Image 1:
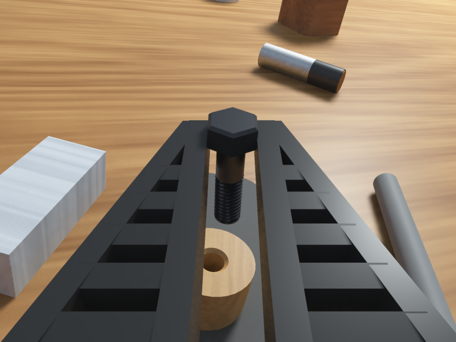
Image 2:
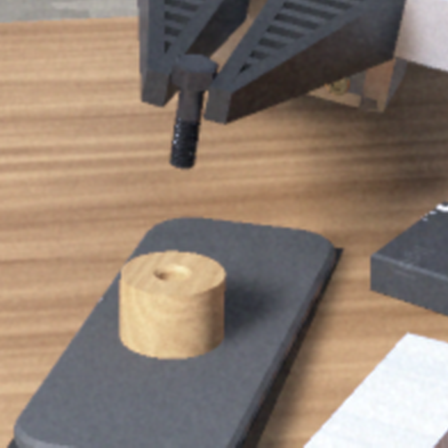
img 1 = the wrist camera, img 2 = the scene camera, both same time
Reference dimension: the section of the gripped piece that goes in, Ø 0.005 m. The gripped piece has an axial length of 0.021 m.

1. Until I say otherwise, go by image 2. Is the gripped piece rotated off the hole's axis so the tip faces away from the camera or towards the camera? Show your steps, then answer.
Tip at x=182, y=164
20 mm back along its center line: x=195, y=66
If it were straight, that would be at x=183, y=63
The difference has a component of 1.3 px towards the camera
At about 1.88 px/mm, that's 1.3 / 1.88 = 0.7 mm
Its back end leans asin(0.7 / 20) = 2° that way, so its tip points away from the camera
Answer: away

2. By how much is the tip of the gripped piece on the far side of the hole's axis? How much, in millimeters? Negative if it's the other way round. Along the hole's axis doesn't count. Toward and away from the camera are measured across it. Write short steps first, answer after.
Image 2: tip at x=182, y=164, hole at x=172, y=273
Image 1: tip at x=227, y=215, hole at x=212, y=259
Let g be the gap along the axis, d the offset away from image 2's camera, and s the offset to the right in image 2
s ≈ 1.5 mm
In image 2 it looks 20.3 mm out along the axis: 0.91 g + 0.42 d = 20.3
In image 1 it looks 8.4 mm out along the axis: 0.65 g - 0.7 d - 0.3 s = 8.4
Solving: g = 19.7 mm, d = 5.6 mm
Answer: 5.6

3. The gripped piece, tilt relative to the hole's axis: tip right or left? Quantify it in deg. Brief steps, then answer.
Tip at x=182, y=164
20 mm back along its center line: x=195, y=66
If it were straight, that would be at x=183, y=63
The difference has a component of 12.3 px right
At about 5.41 px/mm, that's 12.3 / 5.41 = 2.3 mm
Its back end leans asin(2.3 / 20) = 7° that way, so its tip points left
Answer: 7° left

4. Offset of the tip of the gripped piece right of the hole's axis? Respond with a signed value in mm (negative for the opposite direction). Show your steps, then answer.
Tip at x=182, y=164, hole at x=172, y=273
Gap along the axis ≈ 19.7 mm
Pushed straight in, it lands at x=180, y=260
Its miss has a component of 7.9 px right
Scale that way ≈ 5.32 px/mm
Offset = 7.9 / 5.32 = 1.5 mm
Answer: 1.5
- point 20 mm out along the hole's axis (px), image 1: x=227, y=193
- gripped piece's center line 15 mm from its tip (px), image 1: x=231, y=150
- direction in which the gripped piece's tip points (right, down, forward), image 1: [-0.05, 0.78, 0.62]
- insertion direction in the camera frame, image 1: [-0.17, 0.77, 0.62]
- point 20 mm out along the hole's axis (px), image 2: x=173, y=174
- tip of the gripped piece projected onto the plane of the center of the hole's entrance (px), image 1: x=212, y=281

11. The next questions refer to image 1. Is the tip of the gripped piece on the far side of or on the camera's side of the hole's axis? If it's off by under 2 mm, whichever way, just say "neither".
camera's side

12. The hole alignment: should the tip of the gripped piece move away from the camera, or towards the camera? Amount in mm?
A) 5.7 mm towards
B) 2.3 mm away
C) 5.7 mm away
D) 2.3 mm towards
C
